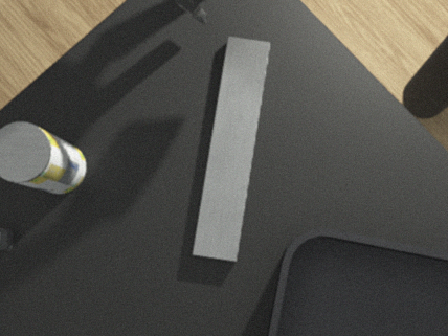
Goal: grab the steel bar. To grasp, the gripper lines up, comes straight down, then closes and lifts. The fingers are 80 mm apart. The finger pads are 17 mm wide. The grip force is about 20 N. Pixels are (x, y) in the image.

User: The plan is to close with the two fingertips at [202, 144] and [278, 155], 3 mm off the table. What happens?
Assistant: It's held firmly, and lifts cleanly.
